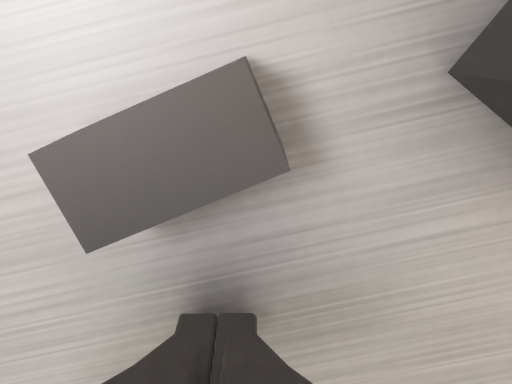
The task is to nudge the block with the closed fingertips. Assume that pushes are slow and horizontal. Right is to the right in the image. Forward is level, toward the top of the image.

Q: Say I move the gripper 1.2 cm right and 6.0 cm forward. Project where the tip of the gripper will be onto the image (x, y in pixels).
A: (261, 122)

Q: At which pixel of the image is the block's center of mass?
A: (170, 148)

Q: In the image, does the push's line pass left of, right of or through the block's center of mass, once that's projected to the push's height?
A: Right of it

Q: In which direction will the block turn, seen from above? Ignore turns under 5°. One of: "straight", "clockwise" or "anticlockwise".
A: anticlockwise
